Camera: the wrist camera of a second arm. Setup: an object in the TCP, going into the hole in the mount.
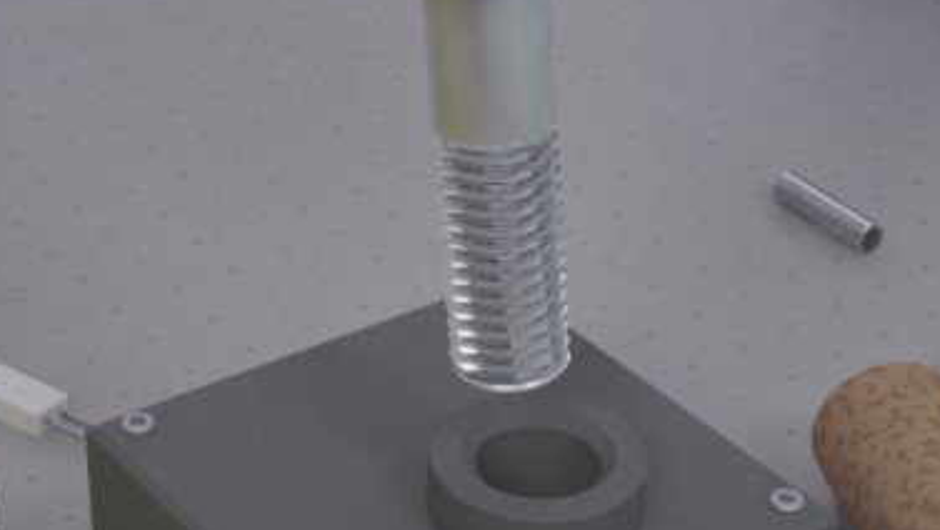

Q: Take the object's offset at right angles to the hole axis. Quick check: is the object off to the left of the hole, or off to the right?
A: It's off to the left.

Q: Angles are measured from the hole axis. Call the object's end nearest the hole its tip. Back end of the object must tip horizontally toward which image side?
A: Right

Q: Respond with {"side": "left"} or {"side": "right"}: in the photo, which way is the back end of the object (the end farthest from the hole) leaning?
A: {"side": "left"}

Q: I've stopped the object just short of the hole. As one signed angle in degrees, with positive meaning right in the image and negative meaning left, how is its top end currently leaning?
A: -6°
